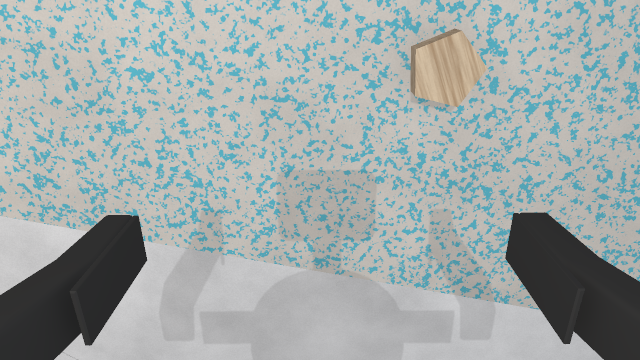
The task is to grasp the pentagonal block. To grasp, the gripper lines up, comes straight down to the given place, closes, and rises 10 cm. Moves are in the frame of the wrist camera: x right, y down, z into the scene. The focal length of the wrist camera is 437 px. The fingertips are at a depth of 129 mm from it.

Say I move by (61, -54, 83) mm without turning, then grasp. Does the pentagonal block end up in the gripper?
Yes
